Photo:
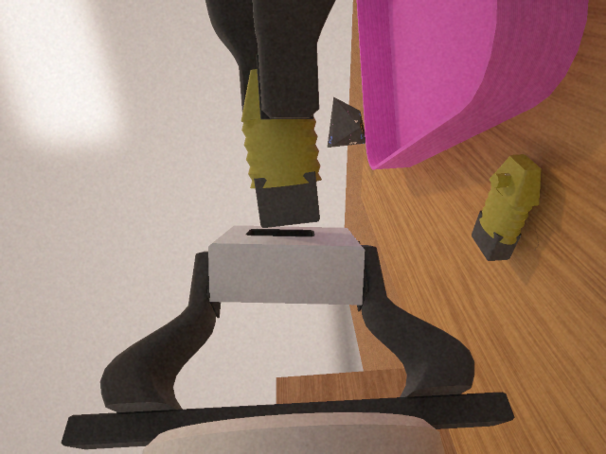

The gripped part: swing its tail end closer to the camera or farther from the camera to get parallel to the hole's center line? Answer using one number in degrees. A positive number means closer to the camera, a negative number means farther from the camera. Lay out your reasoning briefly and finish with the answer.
If it were straight, the gripped part would be seen about 82° from end-on
It's seen about 78° from end-on
Its tail end leans 82 - 78 = 4° closer to the camera, so its leading end points farther from the camera
Final answer: -4

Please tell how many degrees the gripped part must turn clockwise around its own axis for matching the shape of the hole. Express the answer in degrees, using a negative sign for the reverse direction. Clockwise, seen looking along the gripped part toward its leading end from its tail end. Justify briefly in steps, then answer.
Across its leading end, its midline runs from (263, 224) to (317, 218)
Matched to the hole, that would run from (263, 224) to (318, 218)
So it's rolled about 2° counterclockwise
Final answer: 2

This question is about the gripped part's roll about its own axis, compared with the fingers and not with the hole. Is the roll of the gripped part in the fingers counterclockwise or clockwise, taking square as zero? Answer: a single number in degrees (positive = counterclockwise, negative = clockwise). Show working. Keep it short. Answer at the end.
Across its leading end, its midline runs from (263, 224) to (317, 218)
Square in the fingers, that would run from (264, 226) to (315, 216)
So it's rolled about 21° clockwise
Final answer: -21

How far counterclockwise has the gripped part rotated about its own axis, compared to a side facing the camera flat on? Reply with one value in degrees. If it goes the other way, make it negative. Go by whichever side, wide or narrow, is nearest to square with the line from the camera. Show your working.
Across its leading end, its midline runs from (263, 224) to (317, 218)
Square to the camera, that would run from (263, 225) to (317, 218)
So it's rolled about 2° clockwise
Final answer: -2

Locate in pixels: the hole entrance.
(281, 232)

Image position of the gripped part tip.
(290, 221)

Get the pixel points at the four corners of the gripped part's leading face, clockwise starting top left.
(264, 221), (316, 215), (319, 221), (262, 228)

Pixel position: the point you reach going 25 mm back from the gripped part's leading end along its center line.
(280, 140)

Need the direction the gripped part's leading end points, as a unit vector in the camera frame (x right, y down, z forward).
[0.11, 0.97, 0.23]

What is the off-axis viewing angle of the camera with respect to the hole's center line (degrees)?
80 degrees

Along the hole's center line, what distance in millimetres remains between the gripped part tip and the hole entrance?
3.4 mm

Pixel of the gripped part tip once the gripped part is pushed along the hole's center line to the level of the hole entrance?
(290, 232)

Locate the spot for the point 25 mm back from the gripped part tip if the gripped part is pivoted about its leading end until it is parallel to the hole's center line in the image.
(291, 140)
